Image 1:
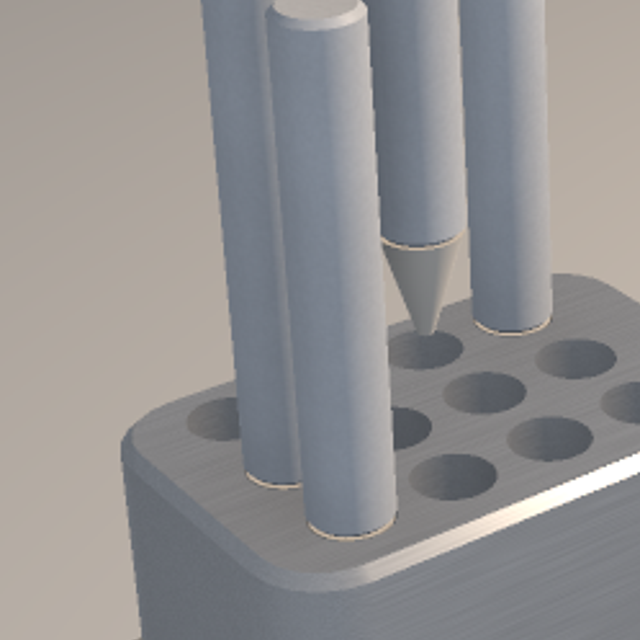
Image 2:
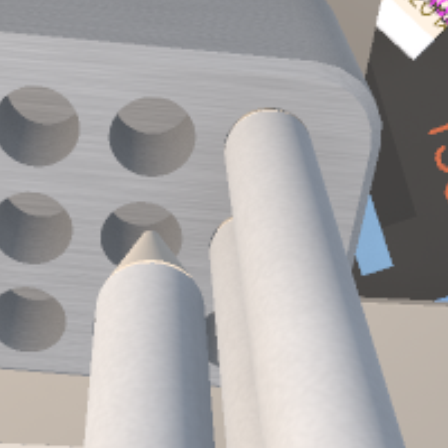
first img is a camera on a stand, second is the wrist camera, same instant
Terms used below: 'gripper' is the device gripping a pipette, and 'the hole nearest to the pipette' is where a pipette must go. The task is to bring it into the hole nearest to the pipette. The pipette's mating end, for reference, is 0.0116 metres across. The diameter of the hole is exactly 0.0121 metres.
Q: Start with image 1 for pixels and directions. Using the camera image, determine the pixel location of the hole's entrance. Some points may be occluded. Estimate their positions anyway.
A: (453, 476)
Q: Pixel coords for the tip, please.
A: (425, 331)
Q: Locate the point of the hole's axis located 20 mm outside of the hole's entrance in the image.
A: (447, 348)
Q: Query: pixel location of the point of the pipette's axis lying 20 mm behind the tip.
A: (418, 197)
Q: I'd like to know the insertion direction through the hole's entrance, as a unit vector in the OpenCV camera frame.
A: [-0.01, 0.88, 0.47]
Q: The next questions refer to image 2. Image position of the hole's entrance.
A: (152, 137)
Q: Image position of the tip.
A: (150, 238)
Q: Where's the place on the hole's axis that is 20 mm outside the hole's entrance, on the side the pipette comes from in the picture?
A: (152, 203)
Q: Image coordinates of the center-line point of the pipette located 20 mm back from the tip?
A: (150, 328)
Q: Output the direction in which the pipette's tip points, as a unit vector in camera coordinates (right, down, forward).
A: [0.02, -0.52, 0.85]
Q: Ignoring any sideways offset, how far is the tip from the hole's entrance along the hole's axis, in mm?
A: 20.6 mm
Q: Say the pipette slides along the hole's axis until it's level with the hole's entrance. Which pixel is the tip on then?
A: (151, 167)
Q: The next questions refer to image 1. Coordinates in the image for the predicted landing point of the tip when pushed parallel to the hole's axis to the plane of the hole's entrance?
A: (432, 463)
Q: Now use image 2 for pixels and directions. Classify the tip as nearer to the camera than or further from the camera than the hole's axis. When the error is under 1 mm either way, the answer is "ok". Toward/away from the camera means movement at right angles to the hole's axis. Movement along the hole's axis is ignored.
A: Further
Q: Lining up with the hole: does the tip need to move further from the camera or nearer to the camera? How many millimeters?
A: Nearer, 4.6 mm
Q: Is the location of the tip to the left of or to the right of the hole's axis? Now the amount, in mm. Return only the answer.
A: Left, 0.1 mm
